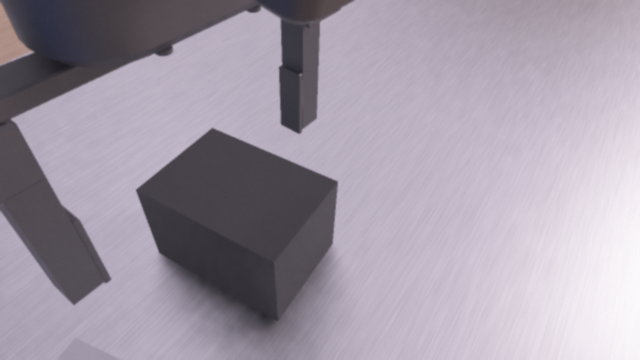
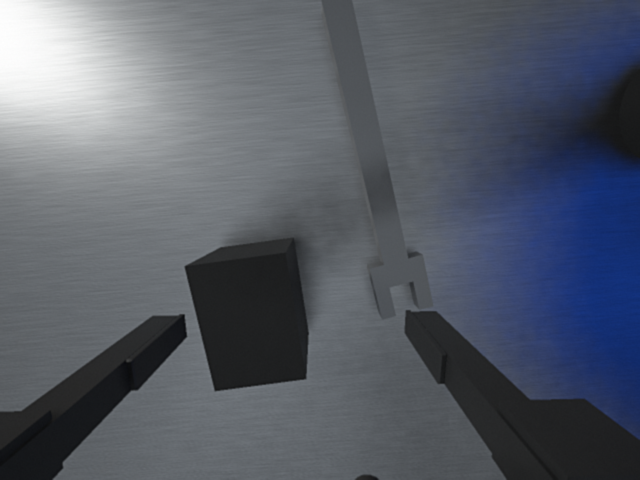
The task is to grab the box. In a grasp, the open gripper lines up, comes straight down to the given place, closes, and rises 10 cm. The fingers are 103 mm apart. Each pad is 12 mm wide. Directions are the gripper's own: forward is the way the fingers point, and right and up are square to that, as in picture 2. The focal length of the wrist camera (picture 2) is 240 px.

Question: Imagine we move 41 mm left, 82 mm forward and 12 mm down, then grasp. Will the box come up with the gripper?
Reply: Yes.

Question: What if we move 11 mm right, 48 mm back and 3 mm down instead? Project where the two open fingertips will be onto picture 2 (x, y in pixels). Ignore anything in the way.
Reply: [137, 424] and [503, 416]

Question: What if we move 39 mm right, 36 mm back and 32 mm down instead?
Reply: [254, 462] and [546, 454]

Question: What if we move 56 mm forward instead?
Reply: [228, 283] and [375, 281]

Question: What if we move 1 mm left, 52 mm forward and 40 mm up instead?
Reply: [221, 227] and [378, 225]

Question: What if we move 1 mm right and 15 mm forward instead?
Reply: [203, 310] and [396, 307]

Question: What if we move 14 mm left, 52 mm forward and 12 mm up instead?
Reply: [204, 268] and [357, 266]

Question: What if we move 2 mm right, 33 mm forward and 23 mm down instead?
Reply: [221, 331] and [386, 328]

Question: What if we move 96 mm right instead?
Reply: [389, 321] and [602, 317]
